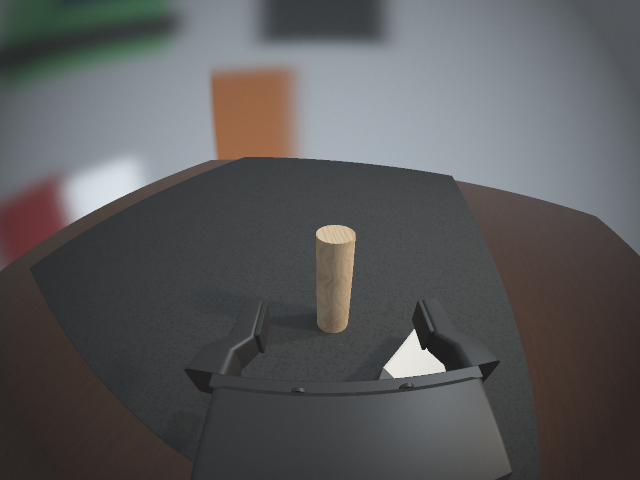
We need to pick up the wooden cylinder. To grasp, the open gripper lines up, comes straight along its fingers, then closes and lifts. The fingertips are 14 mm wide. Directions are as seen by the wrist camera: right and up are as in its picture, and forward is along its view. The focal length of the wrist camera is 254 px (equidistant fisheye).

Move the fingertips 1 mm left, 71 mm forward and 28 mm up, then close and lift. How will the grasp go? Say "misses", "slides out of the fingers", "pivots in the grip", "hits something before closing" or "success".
success

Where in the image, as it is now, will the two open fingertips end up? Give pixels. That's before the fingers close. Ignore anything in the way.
(286, 248) and (380, 248)

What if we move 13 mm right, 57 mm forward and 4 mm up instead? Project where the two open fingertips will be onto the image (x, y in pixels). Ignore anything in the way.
(304, 283) and (403, 282)

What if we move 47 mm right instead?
(368, 311) and (489, 302)

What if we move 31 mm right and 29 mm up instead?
(335, 250) and (469, 249)

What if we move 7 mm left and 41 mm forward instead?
(270, 293) and (380, 293)

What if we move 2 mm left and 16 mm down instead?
(266, 341) and (407, 340)

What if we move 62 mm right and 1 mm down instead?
(398, 311) and (508, 300)

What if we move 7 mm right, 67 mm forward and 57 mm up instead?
(296, 208) and (391, 209)

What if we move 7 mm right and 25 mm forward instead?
(289, 299) and (410, 297)
